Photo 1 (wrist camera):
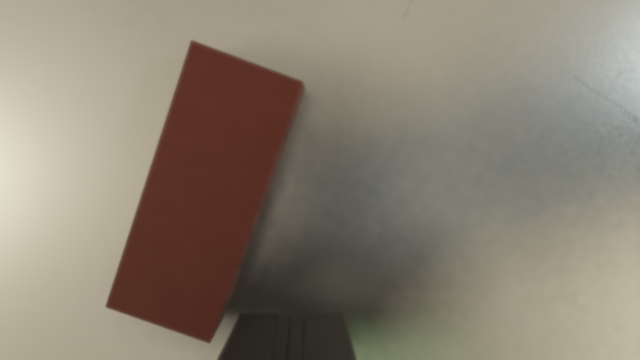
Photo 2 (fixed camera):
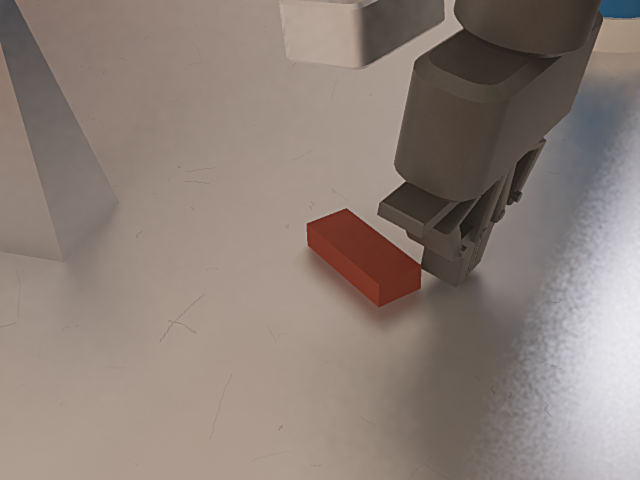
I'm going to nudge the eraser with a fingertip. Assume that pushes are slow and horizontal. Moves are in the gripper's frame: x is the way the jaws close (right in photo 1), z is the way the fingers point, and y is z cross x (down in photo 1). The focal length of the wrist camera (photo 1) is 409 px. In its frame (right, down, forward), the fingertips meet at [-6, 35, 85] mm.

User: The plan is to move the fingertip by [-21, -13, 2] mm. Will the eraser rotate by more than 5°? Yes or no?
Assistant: Yes
